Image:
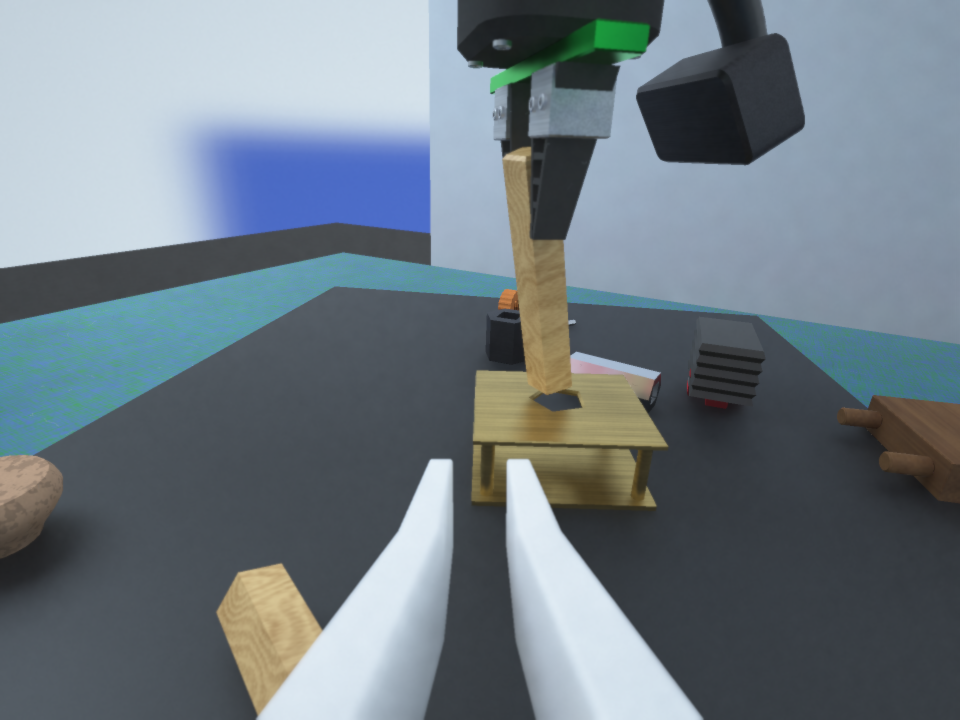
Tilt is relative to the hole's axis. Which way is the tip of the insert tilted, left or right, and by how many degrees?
Right, 8 degrees

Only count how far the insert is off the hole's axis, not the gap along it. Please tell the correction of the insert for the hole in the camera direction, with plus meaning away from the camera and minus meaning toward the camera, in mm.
-4.1 mm

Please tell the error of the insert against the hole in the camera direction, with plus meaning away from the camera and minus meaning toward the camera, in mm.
+4.1 mm

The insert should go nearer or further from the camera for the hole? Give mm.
Nearer, 4.1 mm.

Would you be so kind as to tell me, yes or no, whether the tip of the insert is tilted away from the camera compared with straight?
Yes

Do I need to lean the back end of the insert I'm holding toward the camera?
No.

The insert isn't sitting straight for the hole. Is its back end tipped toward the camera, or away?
Toward

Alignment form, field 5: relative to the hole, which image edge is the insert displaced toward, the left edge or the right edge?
Left edge

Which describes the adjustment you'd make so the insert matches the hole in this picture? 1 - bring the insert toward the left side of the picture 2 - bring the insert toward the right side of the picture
2

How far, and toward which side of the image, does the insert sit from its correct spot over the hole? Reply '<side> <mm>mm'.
left 3.5mm
